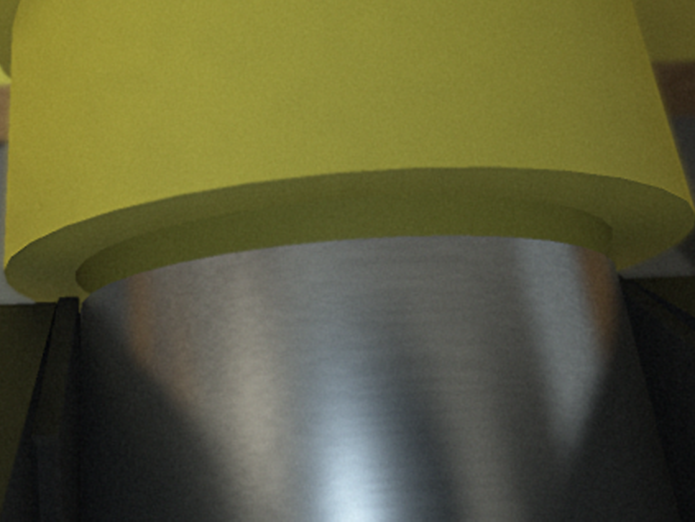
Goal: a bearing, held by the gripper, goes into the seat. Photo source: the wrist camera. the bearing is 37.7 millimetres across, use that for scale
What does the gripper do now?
It's lined up and straight, so slide it straight in.

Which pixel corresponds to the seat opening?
(335, 270)

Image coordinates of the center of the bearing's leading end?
(338, 300)

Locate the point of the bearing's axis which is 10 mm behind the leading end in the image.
(357, 450)

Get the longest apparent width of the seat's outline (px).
538

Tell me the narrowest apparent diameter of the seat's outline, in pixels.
112

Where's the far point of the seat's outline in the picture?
(340, 312)

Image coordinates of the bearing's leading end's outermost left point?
(89, 319)

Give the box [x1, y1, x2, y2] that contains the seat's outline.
[75, 195, 612, 315]

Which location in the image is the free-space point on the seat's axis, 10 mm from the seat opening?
(352, 415)

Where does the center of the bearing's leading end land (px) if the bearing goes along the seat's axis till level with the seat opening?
(335, 270)

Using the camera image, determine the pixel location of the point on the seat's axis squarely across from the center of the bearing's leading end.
(338, 300)

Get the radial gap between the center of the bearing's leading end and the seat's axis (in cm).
0.00
